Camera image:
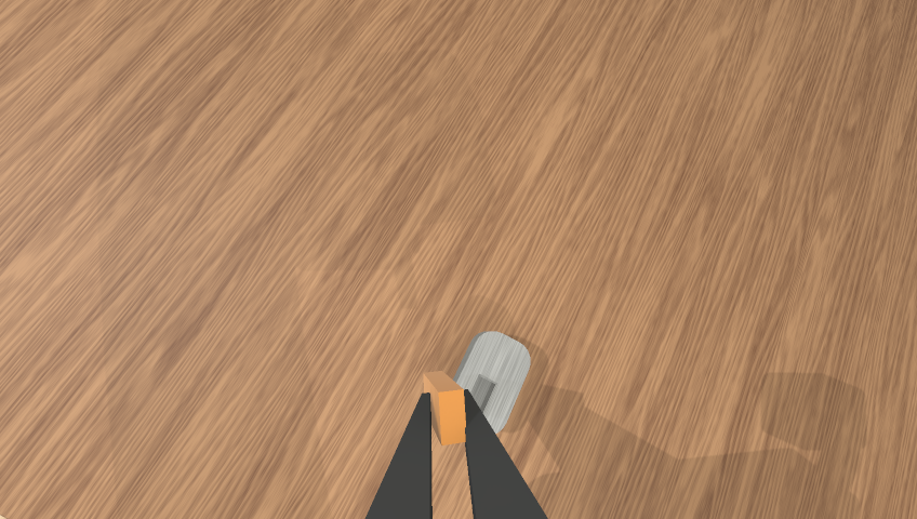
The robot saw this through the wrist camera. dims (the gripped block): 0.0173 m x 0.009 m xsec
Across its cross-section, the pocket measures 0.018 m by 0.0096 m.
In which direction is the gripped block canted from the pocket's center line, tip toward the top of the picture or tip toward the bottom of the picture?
up

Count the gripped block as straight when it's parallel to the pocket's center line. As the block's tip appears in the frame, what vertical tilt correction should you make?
Tip tilted down

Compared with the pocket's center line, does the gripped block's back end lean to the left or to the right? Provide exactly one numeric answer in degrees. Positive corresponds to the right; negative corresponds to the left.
+6.2

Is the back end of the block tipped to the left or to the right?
right

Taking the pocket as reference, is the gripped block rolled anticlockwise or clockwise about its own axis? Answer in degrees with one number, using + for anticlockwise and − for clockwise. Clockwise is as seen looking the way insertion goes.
+31.0

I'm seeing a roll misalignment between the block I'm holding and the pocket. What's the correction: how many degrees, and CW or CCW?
31.0° CW

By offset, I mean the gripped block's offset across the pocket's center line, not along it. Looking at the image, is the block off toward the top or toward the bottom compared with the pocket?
It's off toward the top of the image.

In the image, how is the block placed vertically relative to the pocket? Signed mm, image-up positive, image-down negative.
+6.7 mm
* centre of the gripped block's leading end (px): (433, 391)
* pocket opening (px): (480, 396)
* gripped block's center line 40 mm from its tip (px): (450, 413)
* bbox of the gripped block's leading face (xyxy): [423, 370, 444, 411]
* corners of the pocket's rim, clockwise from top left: (480, 376), (496, 384), (481, 417), (465, 408)
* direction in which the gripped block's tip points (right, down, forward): [-0.22, 0.16, 0.96]

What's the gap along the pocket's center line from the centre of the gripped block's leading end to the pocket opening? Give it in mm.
Can't tell exactly from nearly end-on: probably 16 to 37 mm. A side view would settle it.
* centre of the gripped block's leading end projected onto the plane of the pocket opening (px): (431, 384)
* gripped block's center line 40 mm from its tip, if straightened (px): (438, 409)
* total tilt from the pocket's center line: 6.7°
